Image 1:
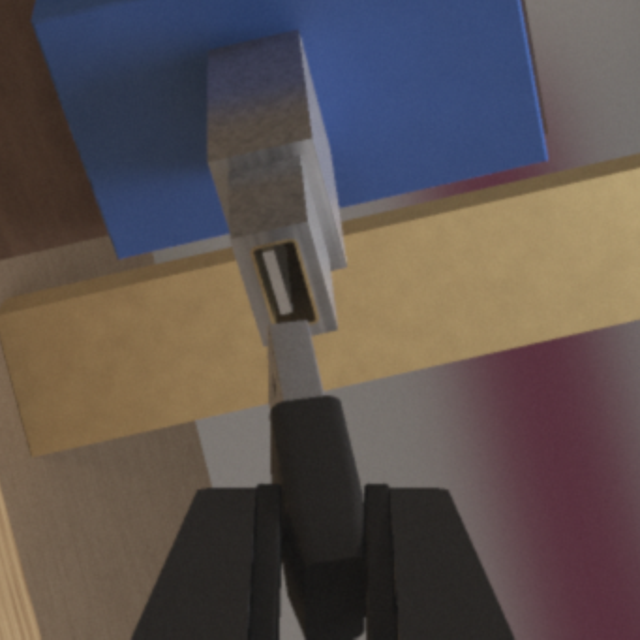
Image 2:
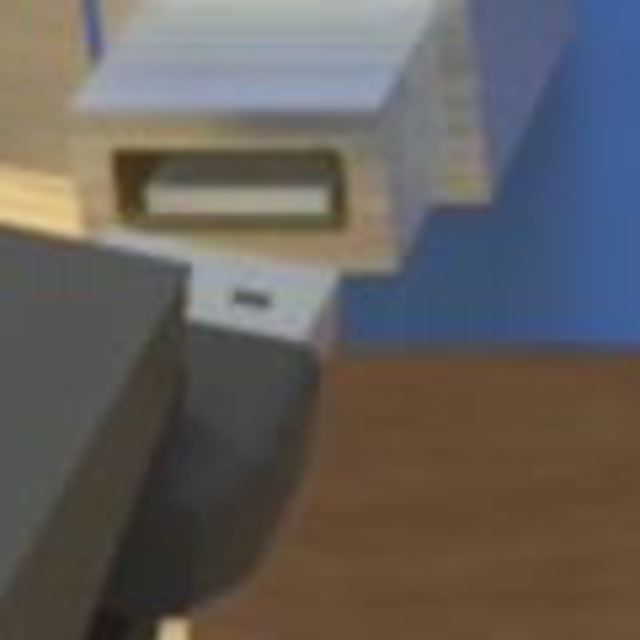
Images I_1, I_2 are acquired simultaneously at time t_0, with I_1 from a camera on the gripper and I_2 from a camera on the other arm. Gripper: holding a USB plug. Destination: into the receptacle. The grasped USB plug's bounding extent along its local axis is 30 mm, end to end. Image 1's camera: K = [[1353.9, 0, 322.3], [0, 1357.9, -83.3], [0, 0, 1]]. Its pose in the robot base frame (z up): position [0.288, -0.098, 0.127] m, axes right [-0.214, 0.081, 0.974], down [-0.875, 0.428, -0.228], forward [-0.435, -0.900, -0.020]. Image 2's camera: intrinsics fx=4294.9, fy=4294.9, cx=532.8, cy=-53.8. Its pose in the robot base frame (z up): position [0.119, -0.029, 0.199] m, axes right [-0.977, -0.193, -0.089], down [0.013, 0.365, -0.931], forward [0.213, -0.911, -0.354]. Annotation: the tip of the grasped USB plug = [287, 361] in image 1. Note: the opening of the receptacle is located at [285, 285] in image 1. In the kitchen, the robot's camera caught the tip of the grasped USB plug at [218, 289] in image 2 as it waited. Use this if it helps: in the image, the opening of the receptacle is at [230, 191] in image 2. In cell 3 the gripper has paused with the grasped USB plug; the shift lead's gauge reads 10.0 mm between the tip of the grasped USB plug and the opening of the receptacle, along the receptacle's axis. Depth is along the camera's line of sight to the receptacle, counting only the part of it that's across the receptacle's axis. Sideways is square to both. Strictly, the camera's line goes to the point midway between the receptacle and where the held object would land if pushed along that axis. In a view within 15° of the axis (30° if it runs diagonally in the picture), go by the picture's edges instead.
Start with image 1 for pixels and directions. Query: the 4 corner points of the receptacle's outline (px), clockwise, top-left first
[252, 249], [293, 240], [316, 320], [277, 329]
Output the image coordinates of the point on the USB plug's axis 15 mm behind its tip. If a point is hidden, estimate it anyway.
[309, 470]
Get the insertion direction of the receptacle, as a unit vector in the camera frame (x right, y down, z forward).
[-0.08, -0.43, 0.90]
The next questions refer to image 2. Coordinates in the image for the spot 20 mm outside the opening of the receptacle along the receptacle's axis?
[121, 366]
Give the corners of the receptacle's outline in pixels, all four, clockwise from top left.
[109, 148], [341, 147], [351, 234], [121, 233]
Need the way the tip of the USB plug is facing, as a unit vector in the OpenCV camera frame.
[0.15, -0.29, 0.95]
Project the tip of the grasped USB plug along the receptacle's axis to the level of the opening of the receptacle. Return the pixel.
[269, 204]
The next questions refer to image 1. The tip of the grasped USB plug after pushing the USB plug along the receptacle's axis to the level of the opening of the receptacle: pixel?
[282, 300]
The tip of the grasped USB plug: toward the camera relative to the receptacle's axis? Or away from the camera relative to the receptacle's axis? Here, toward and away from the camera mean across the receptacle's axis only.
Away
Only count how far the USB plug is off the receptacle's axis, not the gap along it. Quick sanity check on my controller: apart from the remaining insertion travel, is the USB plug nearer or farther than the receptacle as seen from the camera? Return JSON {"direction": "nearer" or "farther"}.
{"direction": "farther"}
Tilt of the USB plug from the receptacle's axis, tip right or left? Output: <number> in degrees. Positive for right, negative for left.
-5.0
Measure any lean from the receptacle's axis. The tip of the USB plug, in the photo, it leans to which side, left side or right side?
left
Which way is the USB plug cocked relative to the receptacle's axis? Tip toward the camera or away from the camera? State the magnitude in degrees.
2.1 deg toward
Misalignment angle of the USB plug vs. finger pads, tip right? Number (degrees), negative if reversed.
-9.8
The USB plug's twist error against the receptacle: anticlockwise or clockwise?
The twist error is clockwise.
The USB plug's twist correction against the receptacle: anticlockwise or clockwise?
The twist correction is anticlockwise.
